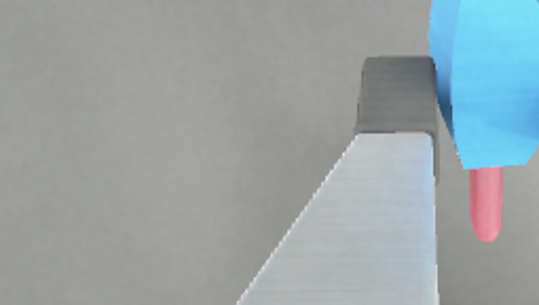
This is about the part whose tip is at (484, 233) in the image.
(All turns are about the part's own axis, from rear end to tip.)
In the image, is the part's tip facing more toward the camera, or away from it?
away
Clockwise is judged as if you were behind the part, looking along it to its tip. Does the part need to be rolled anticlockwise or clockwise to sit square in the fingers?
clockwise
